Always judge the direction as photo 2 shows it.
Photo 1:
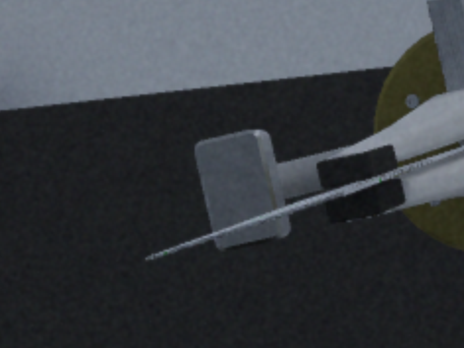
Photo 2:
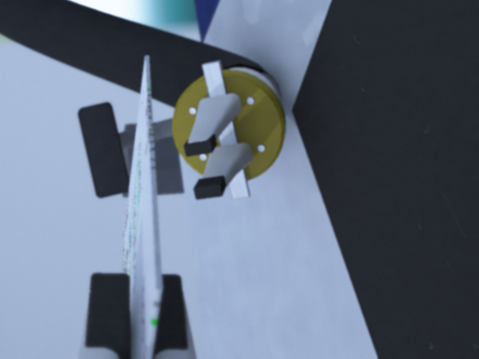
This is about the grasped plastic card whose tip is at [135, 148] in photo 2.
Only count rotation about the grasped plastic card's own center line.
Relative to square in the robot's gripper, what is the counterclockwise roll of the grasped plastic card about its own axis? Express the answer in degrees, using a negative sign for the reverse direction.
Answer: -6
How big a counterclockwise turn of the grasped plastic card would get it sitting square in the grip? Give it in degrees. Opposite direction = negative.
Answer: 6
